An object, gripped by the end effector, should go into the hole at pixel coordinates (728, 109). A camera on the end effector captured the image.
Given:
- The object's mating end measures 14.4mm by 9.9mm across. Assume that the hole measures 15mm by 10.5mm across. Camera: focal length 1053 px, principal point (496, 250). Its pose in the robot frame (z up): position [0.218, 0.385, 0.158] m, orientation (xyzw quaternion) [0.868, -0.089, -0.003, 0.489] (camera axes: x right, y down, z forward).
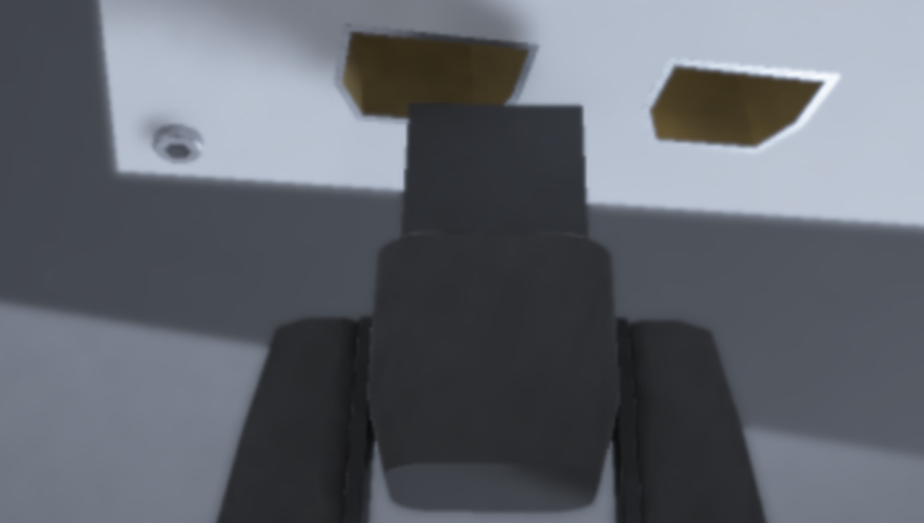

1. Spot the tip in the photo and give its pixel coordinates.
(495, 137)
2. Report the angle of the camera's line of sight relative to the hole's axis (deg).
53 degrees
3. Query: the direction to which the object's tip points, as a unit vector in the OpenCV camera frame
[0.01, -0.87, 0.49]
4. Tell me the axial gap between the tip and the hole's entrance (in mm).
4 mm
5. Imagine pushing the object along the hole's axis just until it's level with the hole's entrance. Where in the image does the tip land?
(491, 100)
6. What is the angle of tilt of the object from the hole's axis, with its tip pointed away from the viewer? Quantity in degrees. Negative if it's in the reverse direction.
-1
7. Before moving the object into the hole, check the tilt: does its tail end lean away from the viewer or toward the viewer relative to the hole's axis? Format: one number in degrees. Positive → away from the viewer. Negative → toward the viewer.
1
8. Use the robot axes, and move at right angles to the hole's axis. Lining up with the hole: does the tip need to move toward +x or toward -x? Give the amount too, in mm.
+x, 21 mm
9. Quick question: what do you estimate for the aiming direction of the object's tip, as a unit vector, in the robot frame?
[0.09, 0.02, -1.00]
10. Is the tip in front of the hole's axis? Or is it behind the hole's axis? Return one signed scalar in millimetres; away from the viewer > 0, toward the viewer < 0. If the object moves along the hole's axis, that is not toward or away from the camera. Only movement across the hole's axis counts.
-8
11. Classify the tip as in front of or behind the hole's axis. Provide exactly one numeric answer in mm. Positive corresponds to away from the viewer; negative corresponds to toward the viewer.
-8
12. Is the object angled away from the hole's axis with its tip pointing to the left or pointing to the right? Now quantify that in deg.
Right, 5 degrees
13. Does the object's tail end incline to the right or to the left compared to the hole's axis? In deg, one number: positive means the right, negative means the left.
-5
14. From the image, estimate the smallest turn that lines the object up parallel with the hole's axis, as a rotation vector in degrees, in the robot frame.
[-1, 5, 0]
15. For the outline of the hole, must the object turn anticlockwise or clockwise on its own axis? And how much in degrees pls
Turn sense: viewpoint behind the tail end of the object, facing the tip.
Clockwise, 13 degrees
